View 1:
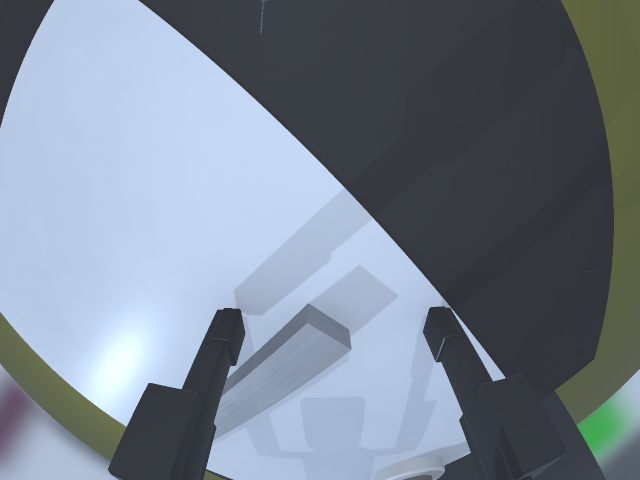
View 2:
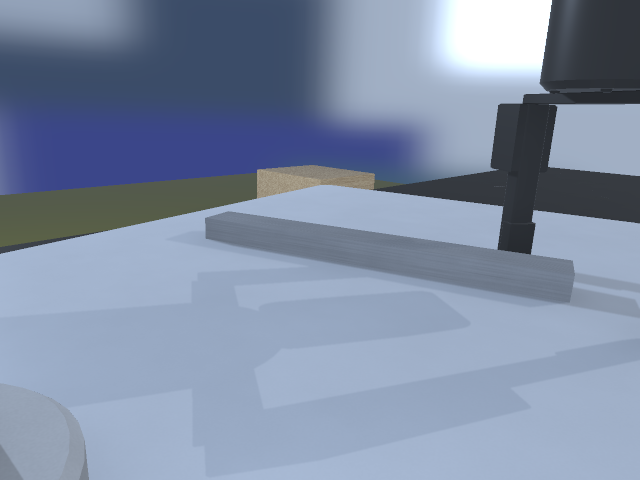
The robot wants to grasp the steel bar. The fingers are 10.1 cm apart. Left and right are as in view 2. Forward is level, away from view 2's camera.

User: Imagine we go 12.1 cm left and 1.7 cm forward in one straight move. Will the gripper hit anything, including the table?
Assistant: Yes.
